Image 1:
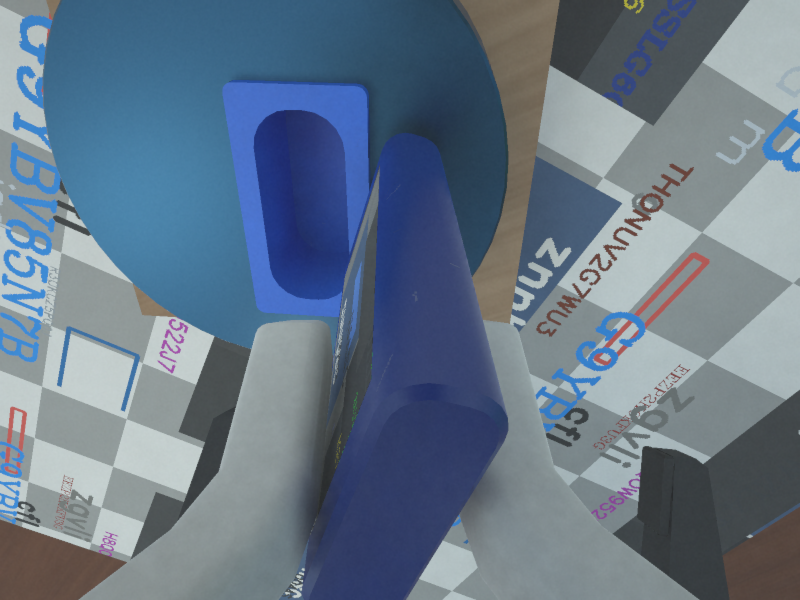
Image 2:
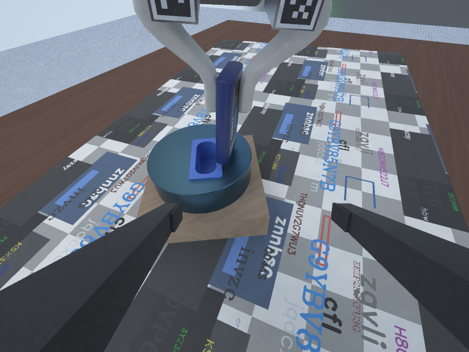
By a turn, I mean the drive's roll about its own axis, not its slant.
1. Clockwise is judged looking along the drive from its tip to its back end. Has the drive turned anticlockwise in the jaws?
yes

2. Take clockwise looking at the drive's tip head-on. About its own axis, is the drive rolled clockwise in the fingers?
no

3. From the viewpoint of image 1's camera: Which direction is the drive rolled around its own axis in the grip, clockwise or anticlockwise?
clockwise

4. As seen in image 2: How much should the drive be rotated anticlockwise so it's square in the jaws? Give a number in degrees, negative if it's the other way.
+17
